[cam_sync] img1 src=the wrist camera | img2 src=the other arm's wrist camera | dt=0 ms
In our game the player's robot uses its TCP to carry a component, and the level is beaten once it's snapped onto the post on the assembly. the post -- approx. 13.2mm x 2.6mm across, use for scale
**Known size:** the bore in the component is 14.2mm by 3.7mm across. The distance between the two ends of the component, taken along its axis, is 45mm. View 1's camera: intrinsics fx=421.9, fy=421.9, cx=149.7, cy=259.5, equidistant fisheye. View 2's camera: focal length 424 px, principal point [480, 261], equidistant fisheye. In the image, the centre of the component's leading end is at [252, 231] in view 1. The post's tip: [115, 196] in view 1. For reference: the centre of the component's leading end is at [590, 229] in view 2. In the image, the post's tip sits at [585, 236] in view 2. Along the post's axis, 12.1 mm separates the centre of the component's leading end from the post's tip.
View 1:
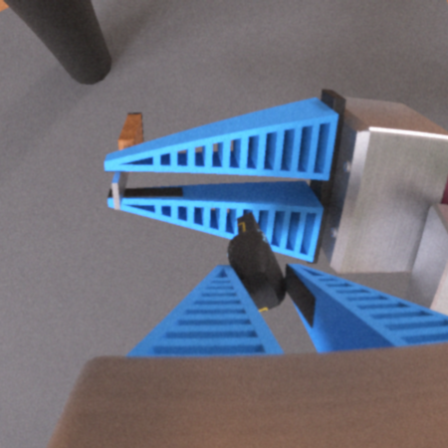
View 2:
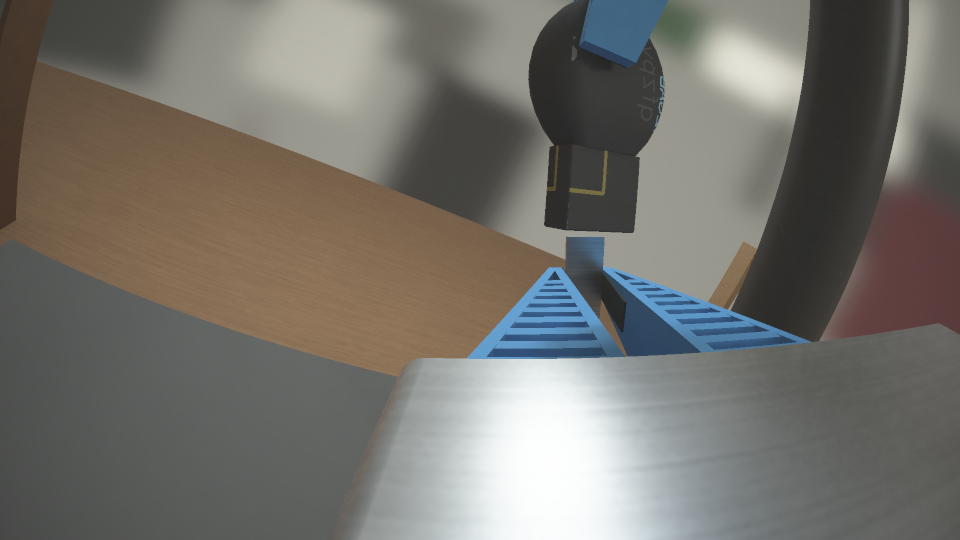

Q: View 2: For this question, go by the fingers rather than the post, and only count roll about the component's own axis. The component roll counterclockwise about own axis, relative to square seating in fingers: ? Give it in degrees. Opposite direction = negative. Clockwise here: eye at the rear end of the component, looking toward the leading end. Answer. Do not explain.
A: 27
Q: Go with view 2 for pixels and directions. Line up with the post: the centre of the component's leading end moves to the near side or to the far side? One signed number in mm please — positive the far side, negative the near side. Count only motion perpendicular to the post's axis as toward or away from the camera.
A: 61
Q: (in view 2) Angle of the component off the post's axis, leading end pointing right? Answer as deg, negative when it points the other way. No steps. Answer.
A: -3
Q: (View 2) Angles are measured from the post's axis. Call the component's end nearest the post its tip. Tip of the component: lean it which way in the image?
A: Right
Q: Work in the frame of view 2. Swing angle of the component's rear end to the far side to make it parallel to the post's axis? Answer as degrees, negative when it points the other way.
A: -6
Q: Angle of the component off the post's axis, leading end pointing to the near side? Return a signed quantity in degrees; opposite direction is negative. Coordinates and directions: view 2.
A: 6
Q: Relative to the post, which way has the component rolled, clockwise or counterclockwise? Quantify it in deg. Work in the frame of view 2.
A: Counterclockwise, 27°
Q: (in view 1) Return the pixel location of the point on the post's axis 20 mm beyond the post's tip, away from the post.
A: [109, 219]
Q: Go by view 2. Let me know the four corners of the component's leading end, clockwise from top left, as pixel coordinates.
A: [542, 226], [610, 229], [635, 233], [565, 230]
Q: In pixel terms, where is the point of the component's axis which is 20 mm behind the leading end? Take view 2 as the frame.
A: [597, 129]
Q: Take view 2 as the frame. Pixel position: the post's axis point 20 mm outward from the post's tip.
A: [586, 177]
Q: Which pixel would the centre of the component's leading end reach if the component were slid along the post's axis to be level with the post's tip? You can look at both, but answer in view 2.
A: [587, 288]
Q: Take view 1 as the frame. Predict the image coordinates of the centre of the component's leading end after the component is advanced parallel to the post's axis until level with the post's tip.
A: [248, 217]
